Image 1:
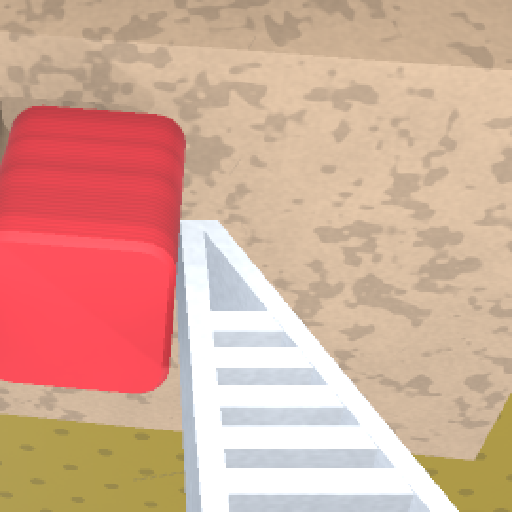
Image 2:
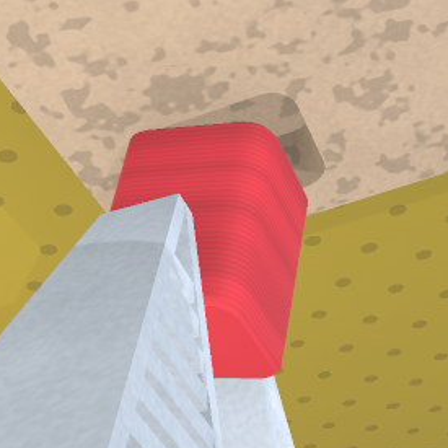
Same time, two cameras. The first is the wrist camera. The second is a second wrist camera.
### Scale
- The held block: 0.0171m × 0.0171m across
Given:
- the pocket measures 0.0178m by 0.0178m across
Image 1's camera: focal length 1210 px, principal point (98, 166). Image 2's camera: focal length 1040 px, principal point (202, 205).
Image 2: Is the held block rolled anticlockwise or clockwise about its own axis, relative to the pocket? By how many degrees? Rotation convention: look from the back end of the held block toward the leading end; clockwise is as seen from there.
0°
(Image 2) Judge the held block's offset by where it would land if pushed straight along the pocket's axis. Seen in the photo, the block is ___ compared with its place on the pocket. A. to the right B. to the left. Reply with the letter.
B
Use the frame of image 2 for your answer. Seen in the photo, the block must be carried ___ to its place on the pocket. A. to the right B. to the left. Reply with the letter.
A
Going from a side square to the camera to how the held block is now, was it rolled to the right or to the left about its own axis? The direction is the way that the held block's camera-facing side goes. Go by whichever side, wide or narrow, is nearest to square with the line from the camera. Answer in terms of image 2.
Left
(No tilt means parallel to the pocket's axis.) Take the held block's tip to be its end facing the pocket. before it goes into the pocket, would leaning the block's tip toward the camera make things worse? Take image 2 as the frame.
yes
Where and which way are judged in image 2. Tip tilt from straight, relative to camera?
4° toward the camera.
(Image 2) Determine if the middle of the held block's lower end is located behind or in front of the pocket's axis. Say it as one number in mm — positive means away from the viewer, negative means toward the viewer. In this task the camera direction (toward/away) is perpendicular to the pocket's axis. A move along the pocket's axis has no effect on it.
-2.8
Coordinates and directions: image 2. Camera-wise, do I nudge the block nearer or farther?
farther
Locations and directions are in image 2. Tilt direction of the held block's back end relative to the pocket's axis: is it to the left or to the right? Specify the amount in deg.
17° left
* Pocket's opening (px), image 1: (69, 158)
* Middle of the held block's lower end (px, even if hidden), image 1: (97, 179)
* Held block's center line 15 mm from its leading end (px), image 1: (81, 272)
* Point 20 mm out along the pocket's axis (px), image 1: (43, 324)
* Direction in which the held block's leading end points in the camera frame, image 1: [0.10, -0.55, 0.83]
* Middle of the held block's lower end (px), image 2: (221, 169)
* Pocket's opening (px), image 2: (238, 158)
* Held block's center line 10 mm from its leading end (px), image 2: (204, 245)
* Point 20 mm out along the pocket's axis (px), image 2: (261, 304)
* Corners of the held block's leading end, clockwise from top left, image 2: (128, 131), (265, 119), (308, 205), (183, 211)
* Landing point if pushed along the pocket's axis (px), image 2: (217, 145)
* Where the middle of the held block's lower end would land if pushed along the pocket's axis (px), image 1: (101, 152)
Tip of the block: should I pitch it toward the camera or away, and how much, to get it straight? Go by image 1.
Toward, 18°
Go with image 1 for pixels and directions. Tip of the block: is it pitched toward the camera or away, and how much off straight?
Away, 18°
